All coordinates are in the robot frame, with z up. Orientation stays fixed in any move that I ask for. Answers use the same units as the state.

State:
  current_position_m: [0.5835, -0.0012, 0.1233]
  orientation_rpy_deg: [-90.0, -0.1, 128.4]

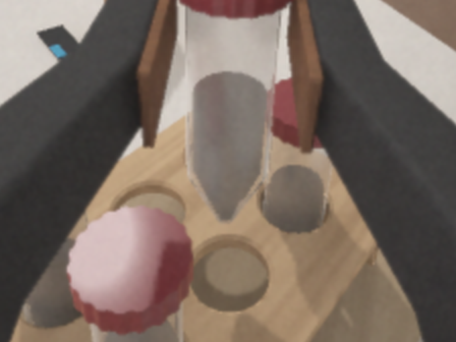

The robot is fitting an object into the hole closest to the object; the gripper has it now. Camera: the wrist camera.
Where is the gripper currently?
[0.5835, -0.0012, 0.1233]

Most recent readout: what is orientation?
[-90.0, -0.1, 128.4]
